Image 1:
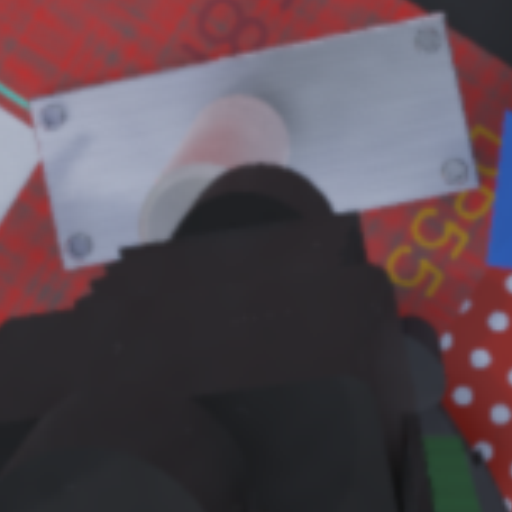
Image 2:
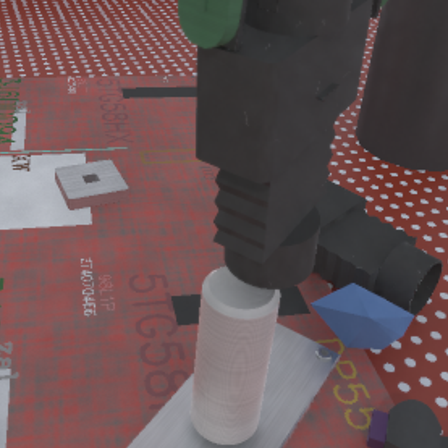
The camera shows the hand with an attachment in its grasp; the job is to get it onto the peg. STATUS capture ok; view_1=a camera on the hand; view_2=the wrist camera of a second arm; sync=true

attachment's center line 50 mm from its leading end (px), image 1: (201, 368)

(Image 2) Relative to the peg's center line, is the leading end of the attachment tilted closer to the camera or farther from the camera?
farther
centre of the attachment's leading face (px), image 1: (264, 240)
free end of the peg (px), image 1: (201, 231)
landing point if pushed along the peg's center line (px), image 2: (266, 269)
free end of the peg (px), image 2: (241, 286)

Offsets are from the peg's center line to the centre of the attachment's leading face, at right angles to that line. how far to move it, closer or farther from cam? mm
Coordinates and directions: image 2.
closer, 10.2 mm
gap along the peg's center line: 4.9 mm

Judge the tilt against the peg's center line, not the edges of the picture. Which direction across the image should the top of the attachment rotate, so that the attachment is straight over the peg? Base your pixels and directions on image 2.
Right

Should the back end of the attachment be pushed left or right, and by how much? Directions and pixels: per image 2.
Right, 2°
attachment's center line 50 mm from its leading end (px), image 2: (281, 125)
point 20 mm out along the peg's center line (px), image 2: (248, 235)
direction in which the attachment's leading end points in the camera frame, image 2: [-0.01, 0.84, 0.54]
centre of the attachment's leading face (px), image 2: (268, 257)
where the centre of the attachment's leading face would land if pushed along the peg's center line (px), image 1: (266, 231)
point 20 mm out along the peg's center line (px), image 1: (183, 272)
